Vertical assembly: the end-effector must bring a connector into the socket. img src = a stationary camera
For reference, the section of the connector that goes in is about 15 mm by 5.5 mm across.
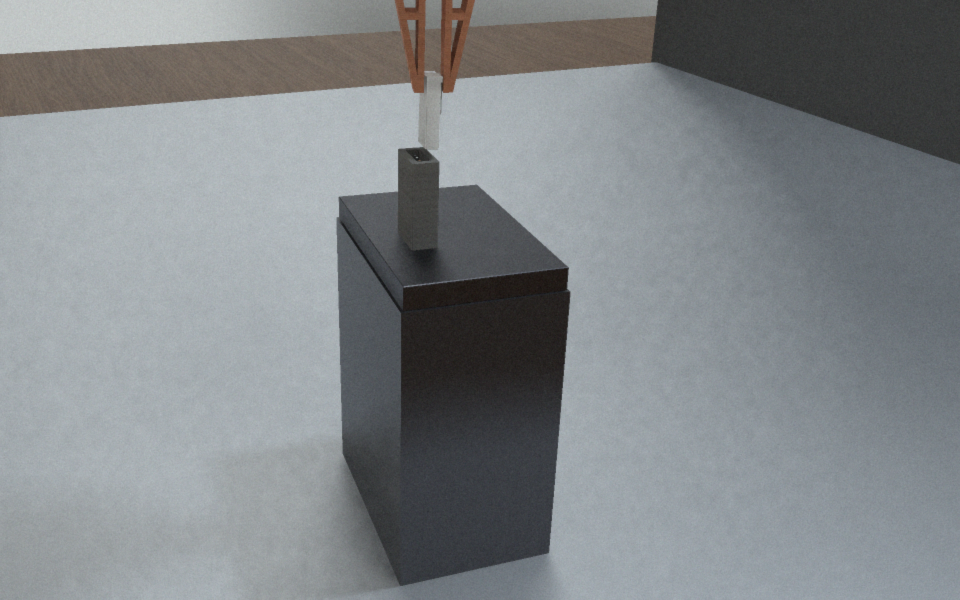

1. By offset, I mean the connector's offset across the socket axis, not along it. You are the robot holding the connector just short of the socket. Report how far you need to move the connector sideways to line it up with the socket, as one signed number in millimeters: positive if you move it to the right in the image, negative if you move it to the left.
-3.8 mm

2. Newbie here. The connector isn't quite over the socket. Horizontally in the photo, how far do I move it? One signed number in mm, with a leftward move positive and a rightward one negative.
+3.8 mm

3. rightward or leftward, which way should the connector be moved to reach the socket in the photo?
leftward

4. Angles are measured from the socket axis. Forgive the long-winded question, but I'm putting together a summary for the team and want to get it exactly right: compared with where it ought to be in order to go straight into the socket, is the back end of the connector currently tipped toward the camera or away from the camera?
Away

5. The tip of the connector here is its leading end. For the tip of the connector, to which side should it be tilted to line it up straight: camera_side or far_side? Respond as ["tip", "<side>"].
["tip", "far_side"]

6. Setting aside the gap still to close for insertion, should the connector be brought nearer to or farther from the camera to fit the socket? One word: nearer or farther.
nearer

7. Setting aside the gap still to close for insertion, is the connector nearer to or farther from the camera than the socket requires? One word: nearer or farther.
farther

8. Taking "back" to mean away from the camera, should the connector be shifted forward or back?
forward
